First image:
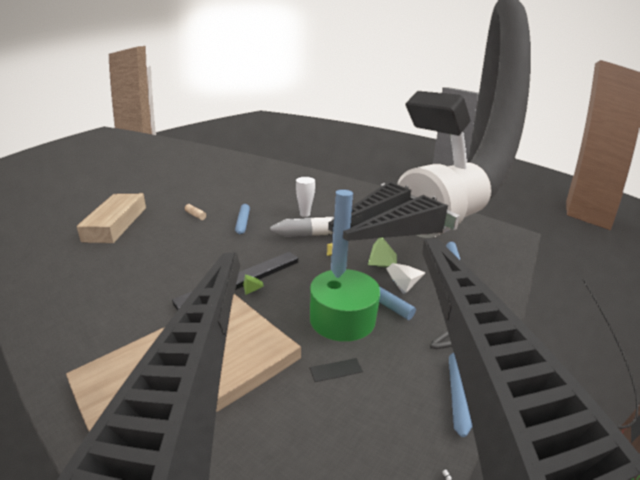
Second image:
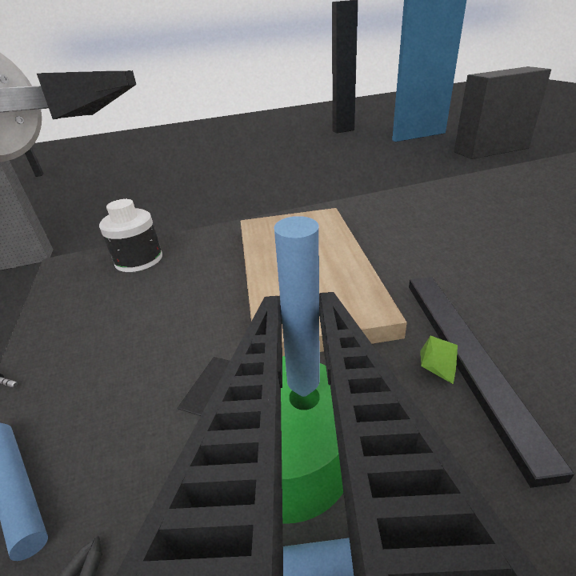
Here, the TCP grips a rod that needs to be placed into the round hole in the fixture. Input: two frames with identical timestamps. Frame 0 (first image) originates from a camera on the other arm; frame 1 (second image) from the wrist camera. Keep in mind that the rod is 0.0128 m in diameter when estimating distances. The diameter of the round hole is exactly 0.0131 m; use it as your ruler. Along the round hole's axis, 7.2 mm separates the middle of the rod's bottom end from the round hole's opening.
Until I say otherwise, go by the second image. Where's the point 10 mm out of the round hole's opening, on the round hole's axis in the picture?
(303, 381)
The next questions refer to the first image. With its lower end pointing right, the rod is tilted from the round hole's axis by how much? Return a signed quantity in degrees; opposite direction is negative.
-1
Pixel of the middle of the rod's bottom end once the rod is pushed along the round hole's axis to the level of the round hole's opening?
(337, 283)
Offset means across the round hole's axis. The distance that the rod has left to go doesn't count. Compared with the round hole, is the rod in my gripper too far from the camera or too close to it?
It's too far from the camera.
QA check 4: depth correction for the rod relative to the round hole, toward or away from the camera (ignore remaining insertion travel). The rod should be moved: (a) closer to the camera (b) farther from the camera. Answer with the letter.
a
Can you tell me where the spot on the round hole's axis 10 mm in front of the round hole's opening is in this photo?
(334, 275)
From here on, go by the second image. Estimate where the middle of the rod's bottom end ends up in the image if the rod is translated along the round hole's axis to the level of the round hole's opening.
(304, 403)
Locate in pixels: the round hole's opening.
(304, 397)
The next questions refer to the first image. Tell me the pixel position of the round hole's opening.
(334, 284)
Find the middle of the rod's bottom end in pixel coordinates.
(337, 276)
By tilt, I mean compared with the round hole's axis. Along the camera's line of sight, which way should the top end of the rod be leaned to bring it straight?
Toward the camera
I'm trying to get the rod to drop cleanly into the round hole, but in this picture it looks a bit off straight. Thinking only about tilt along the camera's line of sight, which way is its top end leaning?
Away from the camera
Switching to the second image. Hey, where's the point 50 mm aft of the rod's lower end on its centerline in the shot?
(299, 296)
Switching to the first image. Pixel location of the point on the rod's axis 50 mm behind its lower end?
(342, 223)
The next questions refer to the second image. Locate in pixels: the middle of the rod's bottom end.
(303, 392)
